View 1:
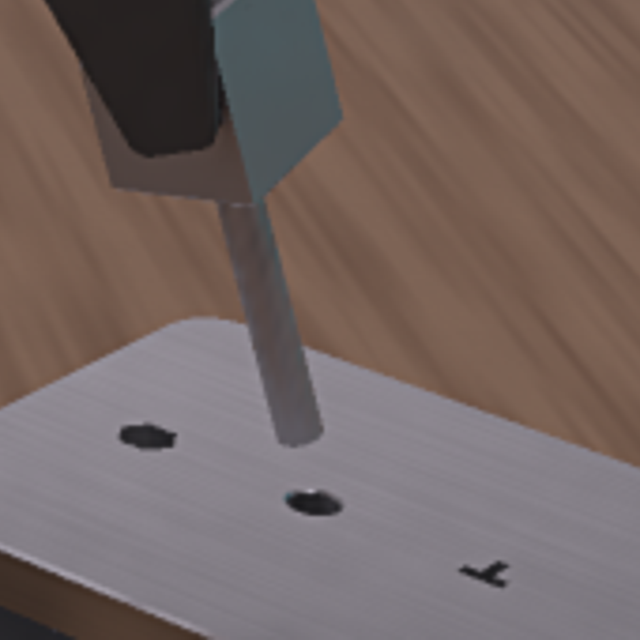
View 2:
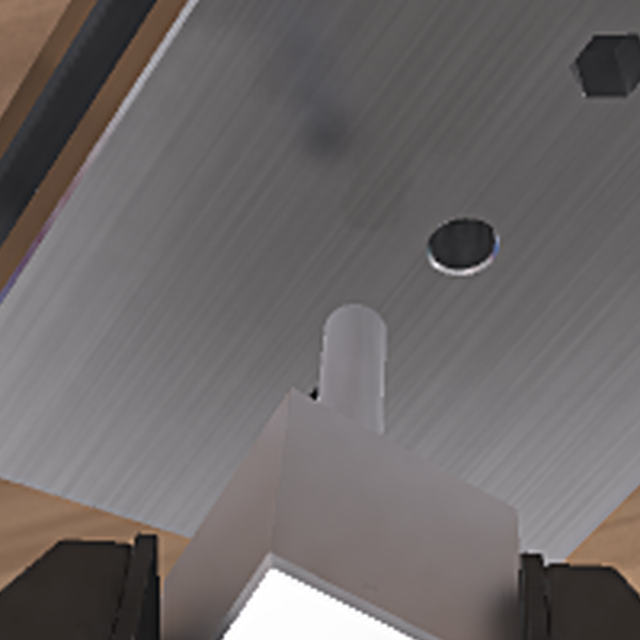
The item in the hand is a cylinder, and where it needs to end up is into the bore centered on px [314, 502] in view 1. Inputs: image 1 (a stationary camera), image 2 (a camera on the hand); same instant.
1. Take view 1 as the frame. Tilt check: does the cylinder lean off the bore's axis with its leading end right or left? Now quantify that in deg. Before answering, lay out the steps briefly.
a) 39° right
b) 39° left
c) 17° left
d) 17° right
Leading end at (300, 433)
30 mm back along its center line: (230, 161)
If it were straight, that would be at (327, 141)
The difference has a component of 94.5 px left
At about 10.65 px/mm, that's 94.5 / 10.65 = 8.9 mm
Its rear end leans asin(8.9 / 30) = 17° that way, so its leading end points right
So: d
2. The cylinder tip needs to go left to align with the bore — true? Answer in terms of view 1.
no
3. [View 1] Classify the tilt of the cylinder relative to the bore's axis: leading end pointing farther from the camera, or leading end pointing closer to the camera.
farther
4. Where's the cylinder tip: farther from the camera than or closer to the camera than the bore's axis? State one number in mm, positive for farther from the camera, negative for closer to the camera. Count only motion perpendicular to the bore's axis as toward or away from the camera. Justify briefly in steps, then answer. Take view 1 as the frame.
View 1: leading end at (300, 433), bore at (314, 502)
View 2: leading end at (355, 332), bore at (463, 247)
Let g be the gap along the axis, d the offset away from view 1's camera, and s the offset to the right in view 1
s ≈ -2.0 mm
In view 1 it looks 6.3 mm out along the axis: 0.9 g + 0.43 d = 6.3
In view 2 it looks -9.3 mm across the axis (right is positive): 0.98 d - 0.22 s = -9.3
Solving: g = 11.7 mm, d = -9.9 mm
So: -9.9
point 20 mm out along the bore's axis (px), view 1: (331, 315)
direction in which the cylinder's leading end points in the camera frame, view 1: [0.25, 0.92, 0.30]
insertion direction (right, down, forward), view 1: [-0.06, 0.97, 0.22]
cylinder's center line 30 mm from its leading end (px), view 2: (339, 537)
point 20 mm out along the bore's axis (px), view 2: (498, 421)
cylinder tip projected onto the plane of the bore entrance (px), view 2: (340, 232)
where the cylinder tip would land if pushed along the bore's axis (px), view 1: (289, 545)
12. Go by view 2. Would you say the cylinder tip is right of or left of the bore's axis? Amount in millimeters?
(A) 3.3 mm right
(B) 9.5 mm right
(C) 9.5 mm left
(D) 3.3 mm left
C
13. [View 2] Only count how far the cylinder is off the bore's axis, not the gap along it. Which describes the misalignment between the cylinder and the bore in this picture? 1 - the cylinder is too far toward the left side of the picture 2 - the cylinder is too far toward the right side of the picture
1
